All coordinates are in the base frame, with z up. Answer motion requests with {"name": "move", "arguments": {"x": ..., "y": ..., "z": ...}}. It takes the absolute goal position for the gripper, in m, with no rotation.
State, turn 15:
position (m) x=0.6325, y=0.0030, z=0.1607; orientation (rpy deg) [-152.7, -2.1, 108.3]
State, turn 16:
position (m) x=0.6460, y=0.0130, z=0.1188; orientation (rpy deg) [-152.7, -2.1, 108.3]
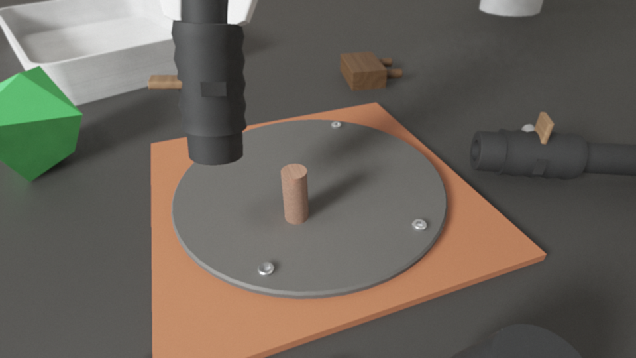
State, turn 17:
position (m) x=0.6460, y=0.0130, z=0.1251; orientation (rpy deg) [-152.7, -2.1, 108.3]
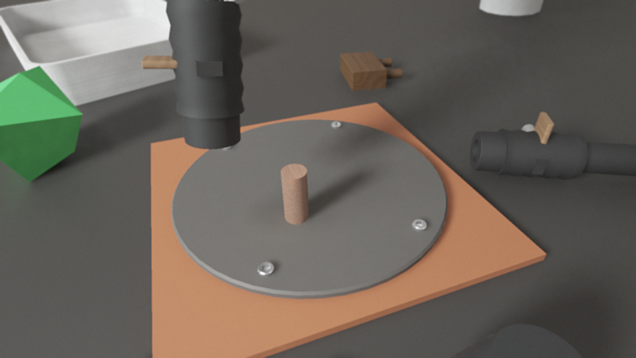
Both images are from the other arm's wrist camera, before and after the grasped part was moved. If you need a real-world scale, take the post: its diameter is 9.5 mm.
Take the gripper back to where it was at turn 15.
{"name": "move", "arguments": {"x": 0.6325, "y": 0.0030, "z": 0.1607}}

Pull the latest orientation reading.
[-152.7, -2.1, 108.3]
